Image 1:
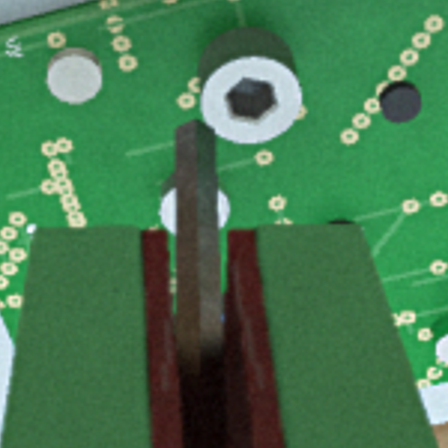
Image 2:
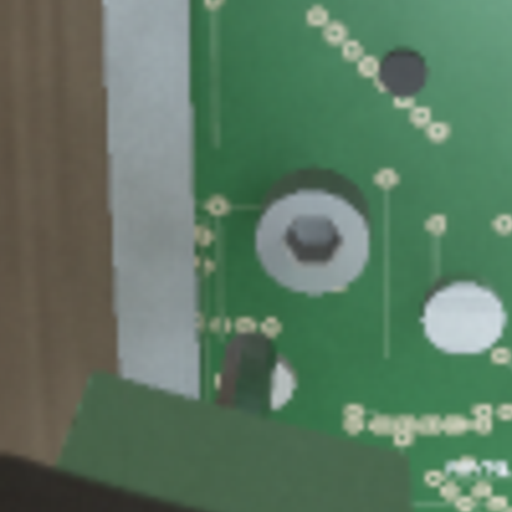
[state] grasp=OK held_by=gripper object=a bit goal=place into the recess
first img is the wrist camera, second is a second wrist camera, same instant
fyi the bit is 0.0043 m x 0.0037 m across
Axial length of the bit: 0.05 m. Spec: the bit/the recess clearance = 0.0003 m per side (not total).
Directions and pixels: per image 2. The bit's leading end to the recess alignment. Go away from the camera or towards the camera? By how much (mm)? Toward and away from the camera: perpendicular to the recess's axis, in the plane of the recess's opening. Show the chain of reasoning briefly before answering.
Image 2: tip at (252, 349), recess at (312, 243)
Image 1: tip at (195, 136), recess at (251, 101)
Let g be the gap along the axis, d the offset away from image 2's camera, and s the offset to the right in image 2
s ≈ -3.8 mm
In image 2 it looks 9.6 mm out along the axis: 0.4 g + 0.92 d + 0.03 s = 9.6
In image 1 it looks 2.4 mm out along the axis: 0.53 g - 0.04 d + 0.85 s = 2.4
Solving: g = 11.1 mm, d = 5.8 mm
Answer: 5.8 mm towards
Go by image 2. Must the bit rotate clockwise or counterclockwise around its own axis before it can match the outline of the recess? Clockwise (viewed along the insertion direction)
counterclockwise
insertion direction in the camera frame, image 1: [-0.01, -0.60, 0.80]
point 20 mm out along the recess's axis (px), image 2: (301, 343)
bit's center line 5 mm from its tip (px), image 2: (247, 379)
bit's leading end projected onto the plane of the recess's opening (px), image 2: (261, 294)
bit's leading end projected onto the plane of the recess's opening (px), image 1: (188, 75)
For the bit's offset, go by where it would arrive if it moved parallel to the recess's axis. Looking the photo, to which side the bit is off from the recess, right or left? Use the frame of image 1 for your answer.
Left
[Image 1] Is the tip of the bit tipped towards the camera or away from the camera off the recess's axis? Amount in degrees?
0°
